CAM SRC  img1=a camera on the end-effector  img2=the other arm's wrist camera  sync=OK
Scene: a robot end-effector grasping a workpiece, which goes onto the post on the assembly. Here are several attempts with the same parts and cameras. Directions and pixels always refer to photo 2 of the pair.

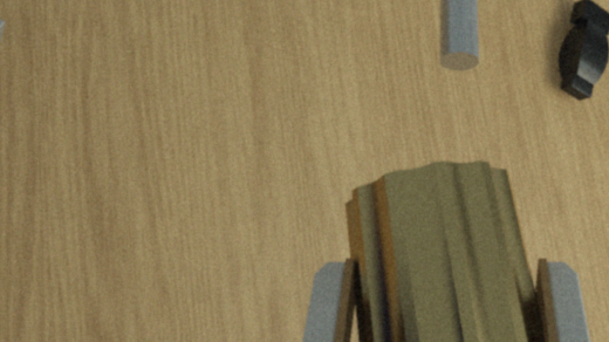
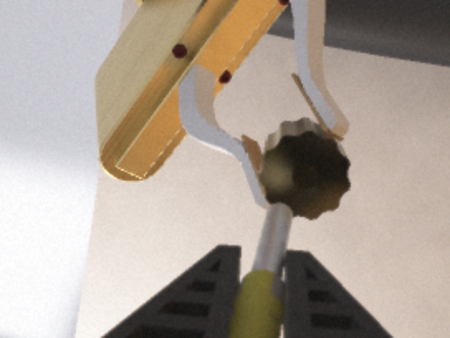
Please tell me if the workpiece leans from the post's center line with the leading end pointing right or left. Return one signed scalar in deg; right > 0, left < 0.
4

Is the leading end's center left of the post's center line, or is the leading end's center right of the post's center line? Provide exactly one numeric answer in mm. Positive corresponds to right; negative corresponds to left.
3.6

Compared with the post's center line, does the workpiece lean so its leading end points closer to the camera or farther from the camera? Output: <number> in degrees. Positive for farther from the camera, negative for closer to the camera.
-9

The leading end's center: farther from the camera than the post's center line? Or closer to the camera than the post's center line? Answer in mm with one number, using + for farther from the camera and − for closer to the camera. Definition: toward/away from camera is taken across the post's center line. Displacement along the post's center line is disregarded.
-2.4

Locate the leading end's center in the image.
(305, 176)

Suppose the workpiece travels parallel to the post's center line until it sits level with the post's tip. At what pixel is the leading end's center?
(300, 207)

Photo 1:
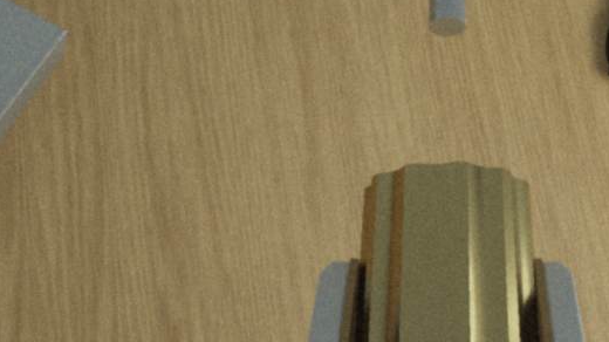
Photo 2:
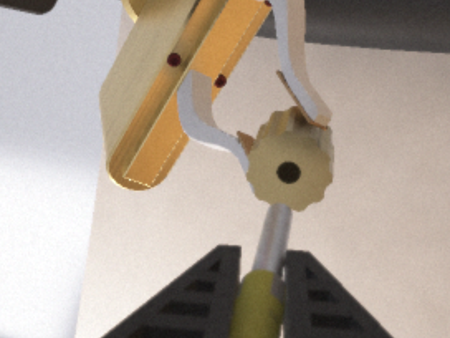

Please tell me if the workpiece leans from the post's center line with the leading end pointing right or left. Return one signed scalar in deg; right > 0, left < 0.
0

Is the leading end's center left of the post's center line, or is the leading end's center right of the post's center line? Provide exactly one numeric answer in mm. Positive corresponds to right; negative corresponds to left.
0.0

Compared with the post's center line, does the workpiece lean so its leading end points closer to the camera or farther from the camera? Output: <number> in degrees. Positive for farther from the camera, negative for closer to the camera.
0

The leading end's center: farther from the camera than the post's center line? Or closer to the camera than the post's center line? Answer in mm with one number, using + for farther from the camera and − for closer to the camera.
0.0

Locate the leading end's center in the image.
(288, 172)

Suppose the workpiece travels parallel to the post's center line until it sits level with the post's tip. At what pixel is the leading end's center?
(279, 215)
